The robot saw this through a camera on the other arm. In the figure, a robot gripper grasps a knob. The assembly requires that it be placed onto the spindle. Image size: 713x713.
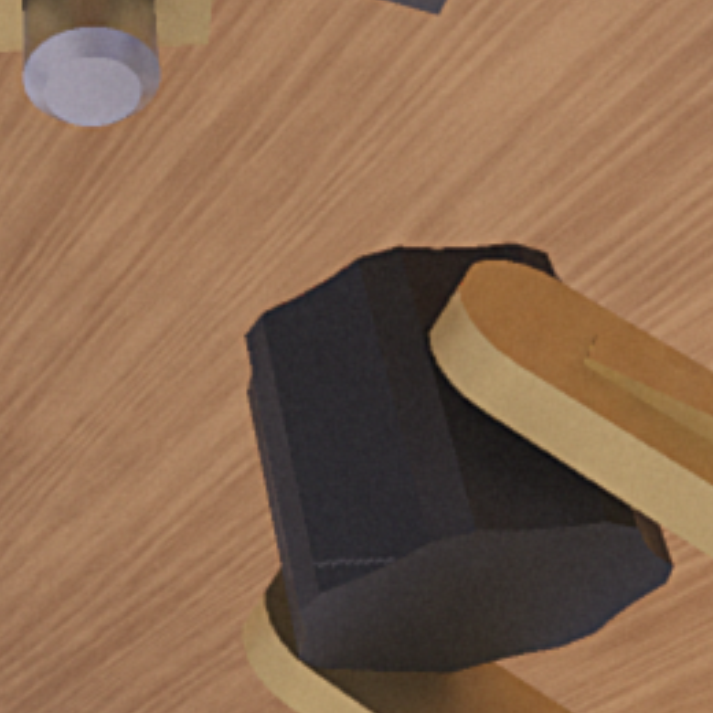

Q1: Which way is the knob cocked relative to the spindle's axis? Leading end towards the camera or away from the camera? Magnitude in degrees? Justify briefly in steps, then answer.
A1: If it were straight, the knob would be seen about 54° from end-on
It's seen about 62° from end-on
Its back end leans 62 - 54 = 8° away from the camera, so its leading end points towards the camera
Answer: Towards, 8°

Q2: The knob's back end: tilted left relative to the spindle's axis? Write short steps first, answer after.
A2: Leading end at (408, 335)
10 mm back along its center line: (444, 470)
If it were straight, that would be at (433, 462)
The difference has a component of 11.7 px right
At about 15.94 px/mm, that's 11.7 / 15.94 = 0.7 mm
Its back end leans asin(0.7 / 10) = 4° that way, so its leading end points left
Answer: No

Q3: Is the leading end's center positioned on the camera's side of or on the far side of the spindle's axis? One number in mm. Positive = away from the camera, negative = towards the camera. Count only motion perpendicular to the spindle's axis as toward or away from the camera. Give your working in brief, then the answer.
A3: Leading end at (408, 335), spindle at (92, 92)
Gap along the axis ≈ 8.2 mm
Pushed straight on, it lands at (390, 241)
Its miss has a component of 184.6 px away from the camera
Scale that way ≈ 10.12 px/mm
Offset = 184.6 / 10.12 = 18.2 mm
Answer: 18.2

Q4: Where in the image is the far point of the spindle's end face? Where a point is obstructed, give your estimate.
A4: (99, 125)

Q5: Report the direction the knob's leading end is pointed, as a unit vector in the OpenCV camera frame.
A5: [-0.14, -0.80, 0.58]
